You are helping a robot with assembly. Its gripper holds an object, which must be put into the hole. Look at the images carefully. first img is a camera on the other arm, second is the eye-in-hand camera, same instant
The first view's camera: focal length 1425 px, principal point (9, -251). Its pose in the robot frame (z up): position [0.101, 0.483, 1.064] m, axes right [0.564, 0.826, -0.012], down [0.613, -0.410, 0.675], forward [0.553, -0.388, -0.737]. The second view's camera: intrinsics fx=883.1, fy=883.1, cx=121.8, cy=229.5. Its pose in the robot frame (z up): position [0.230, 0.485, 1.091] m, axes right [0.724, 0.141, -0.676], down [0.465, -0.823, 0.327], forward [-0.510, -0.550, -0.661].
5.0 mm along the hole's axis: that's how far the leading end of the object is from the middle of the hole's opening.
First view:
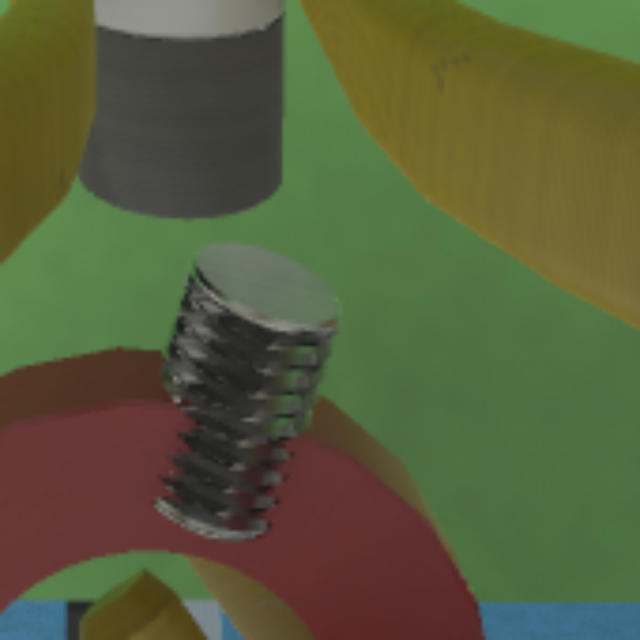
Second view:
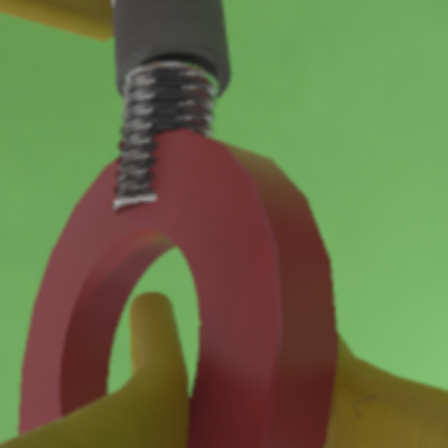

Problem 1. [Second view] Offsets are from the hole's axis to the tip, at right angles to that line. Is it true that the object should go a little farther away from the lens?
Yes
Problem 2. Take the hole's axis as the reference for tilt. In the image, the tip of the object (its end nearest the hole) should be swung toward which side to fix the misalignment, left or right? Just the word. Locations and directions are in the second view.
left
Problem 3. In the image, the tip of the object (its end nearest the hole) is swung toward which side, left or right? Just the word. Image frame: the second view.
right
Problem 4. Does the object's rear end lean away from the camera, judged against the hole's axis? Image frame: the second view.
Yes
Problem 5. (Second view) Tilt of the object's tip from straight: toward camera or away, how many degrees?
Toward, 13.0°
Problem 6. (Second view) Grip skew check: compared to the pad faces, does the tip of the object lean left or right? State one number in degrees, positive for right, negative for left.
7.3
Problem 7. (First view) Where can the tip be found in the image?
(267, 281)
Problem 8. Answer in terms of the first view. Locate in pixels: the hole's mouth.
(178, 176)
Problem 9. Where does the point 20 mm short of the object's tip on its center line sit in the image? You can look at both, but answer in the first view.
(180, 564)
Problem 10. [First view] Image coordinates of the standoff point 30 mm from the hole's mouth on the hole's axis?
(178, 603)
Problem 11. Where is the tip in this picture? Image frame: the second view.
(171, 81)
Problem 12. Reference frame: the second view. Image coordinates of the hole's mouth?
(173, 82)
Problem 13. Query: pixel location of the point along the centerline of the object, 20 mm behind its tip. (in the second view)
(155, 266)
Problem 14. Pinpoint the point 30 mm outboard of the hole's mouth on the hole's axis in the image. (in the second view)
(193, 326)
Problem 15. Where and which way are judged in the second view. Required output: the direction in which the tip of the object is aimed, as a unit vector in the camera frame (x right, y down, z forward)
[0.09, -0.96, 0.27]
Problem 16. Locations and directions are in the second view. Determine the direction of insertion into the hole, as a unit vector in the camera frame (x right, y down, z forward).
[-0.04, -0.87, 0.49]
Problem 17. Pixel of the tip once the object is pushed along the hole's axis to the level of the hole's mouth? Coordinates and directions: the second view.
(168, 44)
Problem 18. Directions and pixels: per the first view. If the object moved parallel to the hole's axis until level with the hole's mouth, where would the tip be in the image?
(268, 204)
